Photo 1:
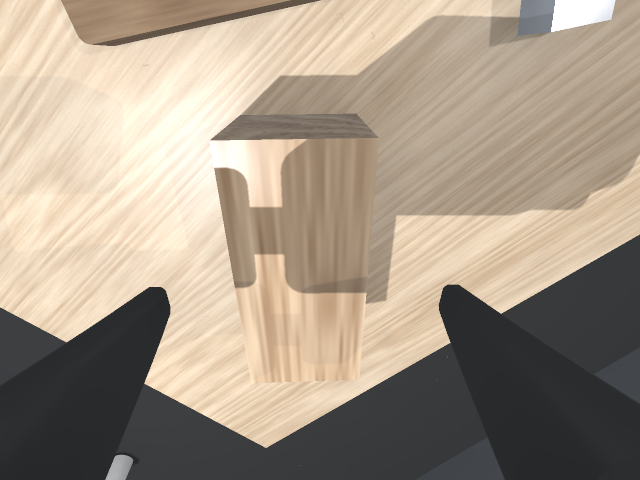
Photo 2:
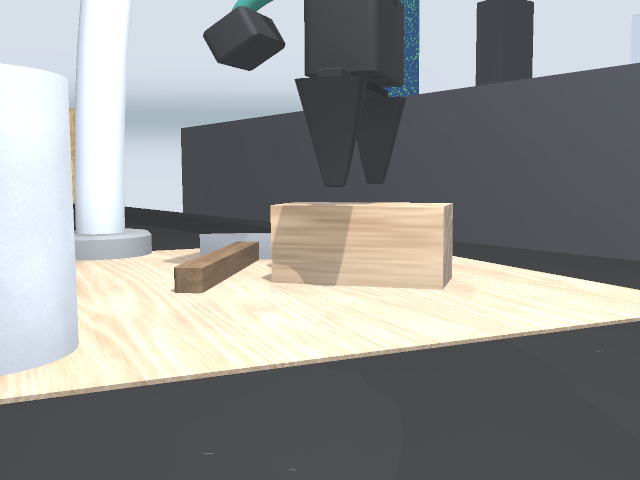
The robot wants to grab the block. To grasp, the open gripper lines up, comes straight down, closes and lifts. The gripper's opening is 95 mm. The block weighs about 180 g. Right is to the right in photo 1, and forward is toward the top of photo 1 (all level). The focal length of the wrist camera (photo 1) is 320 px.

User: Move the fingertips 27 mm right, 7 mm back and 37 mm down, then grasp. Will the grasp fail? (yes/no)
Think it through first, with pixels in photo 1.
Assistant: Open fingertips: [261, 257] and [465, 256]
Their height above the table: 27 mm
Way in: a finger hits the block at [250, 280].
Answer: yes
